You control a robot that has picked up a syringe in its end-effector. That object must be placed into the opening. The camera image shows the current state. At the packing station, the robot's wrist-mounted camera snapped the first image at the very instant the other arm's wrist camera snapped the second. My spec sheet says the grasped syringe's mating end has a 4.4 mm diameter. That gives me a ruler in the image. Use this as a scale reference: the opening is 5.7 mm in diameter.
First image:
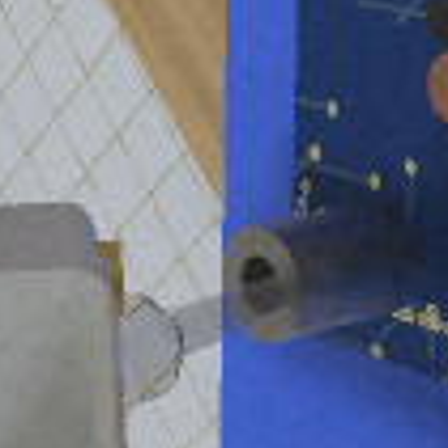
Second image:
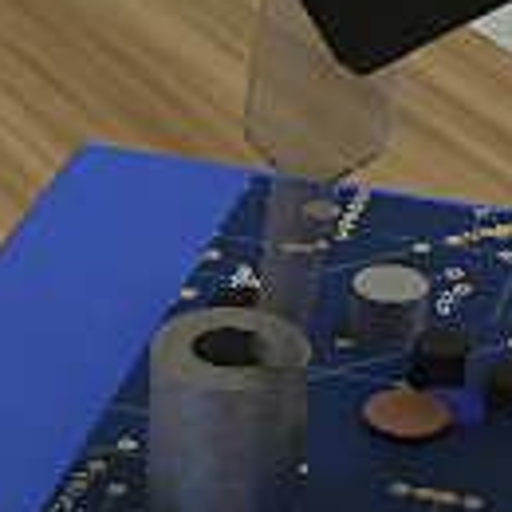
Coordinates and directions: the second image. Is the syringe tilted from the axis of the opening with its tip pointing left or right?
left

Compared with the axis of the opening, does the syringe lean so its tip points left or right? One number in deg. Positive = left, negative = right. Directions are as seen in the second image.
5

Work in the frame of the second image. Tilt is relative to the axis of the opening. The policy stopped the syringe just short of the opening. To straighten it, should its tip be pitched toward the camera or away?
Its tip should be pitched toward the camera.

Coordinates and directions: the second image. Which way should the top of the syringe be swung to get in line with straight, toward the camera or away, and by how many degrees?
Away from the camera, 4°

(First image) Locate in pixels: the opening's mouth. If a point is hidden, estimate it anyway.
[260, 284]

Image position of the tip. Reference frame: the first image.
[281, 294]

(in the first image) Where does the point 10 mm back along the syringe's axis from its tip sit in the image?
[206, 321]

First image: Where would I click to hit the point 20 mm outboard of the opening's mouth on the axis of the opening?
[92, 324]

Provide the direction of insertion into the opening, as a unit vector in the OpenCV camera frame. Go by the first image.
[0.79, -0.20, 0.59]

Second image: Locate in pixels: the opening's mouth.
[230, 347]

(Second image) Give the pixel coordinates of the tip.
[275, 352]

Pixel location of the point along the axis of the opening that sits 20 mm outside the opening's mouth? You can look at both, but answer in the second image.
[245, 90]

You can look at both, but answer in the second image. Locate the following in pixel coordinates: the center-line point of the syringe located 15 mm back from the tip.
[307, 170]

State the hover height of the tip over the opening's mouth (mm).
0.3

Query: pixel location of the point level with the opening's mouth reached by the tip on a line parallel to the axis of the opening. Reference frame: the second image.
[275, 356]

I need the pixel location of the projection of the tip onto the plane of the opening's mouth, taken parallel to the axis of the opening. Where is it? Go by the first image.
[283, 293]

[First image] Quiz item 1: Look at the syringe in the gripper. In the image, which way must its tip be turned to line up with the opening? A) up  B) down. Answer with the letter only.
B

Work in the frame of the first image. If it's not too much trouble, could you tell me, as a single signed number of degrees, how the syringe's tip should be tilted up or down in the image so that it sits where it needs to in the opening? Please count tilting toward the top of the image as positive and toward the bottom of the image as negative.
-5°

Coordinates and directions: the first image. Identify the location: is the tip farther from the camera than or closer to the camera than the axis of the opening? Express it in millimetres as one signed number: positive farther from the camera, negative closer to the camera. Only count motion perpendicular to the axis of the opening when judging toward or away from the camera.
-3.1

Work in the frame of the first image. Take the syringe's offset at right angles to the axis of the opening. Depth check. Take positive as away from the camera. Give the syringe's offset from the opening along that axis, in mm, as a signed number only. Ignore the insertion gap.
-3.1
